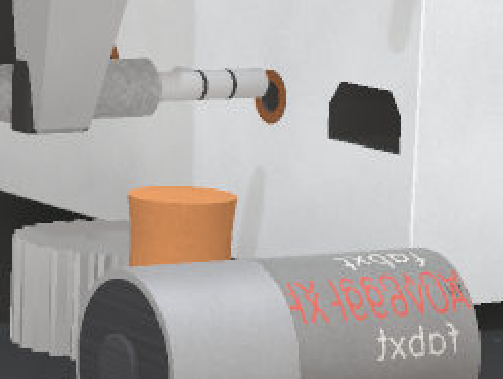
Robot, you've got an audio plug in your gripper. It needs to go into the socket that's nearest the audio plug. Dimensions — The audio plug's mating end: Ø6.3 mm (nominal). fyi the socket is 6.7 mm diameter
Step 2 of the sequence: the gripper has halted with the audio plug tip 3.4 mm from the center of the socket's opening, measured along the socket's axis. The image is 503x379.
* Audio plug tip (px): x=262, y=82
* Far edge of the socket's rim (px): x=261, y=96
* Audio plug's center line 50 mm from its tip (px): x=63, y=90
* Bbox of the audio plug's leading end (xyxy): [256, 72, 268, 92]
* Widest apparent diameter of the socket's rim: 31 px
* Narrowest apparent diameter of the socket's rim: 18 px
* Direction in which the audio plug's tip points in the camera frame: [0.83, -0.06, 0.56]
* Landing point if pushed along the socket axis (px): x=275, y=81

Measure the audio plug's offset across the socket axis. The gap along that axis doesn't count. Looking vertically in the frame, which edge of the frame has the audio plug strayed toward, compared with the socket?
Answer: The top edge

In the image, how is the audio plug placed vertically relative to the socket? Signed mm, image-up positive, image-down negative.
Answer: +3.1 mm

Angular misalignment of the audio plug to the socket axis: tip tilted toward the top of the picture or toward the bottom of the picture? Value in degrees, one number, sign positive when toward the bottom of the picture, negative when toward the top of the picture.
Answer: 0
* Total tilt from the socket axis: 0°
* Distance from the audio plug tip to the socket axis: 3.7 mm
